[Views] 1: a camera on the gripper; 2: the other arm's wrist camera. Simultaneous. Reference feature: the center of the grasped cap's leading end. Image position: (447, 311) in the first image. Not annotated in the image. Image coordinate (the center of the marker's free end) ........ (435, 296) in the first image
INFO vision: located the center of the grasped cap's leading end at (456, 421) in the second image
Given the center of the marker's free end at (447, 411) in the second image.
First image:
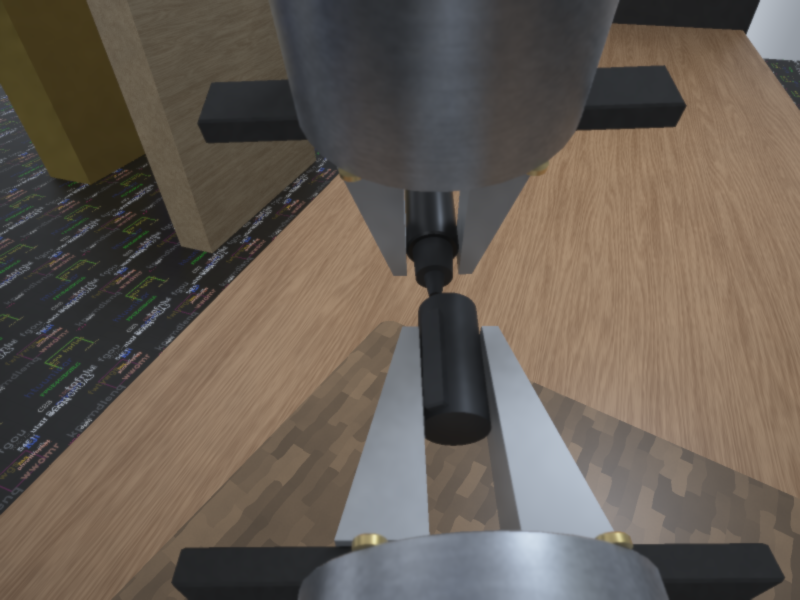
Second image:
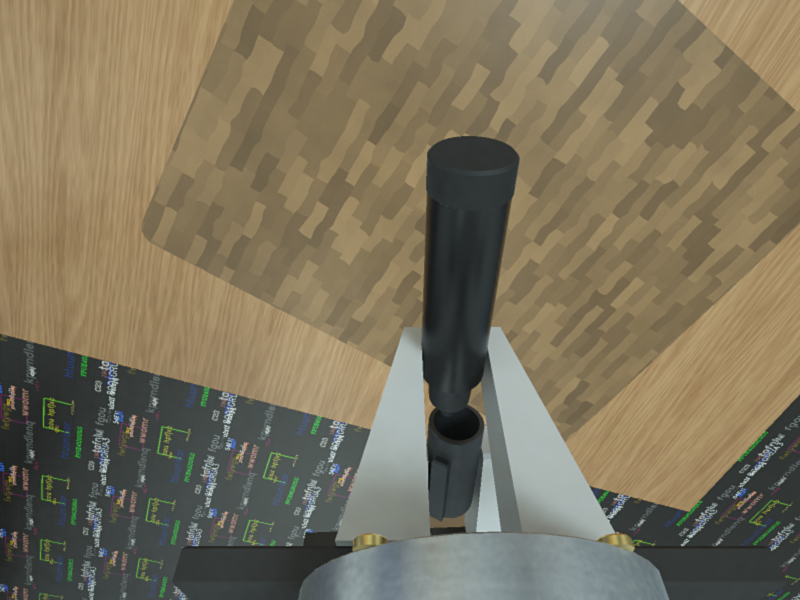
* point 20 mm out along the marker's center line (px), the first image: (439, 359)
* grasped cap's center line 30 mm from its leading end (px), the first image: (454, 411)
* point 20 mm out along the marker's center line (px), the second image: (443, 452)
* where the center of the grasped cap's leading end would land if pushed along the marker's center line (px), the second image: (457, 410)
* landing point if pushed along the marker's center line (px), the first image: (445, 296)

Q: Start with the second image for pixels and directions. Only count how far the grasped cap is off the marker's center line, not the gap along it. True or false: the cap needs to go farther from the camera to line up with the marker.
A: False

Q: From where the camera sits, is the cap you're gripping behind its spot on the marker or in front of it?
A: Behind

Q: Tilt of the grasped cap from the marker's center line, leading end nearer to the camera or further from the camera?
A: further

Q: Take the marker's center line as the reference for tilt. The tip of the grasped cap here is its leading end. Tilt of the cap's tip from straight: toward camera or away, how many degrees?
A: Away, 6°
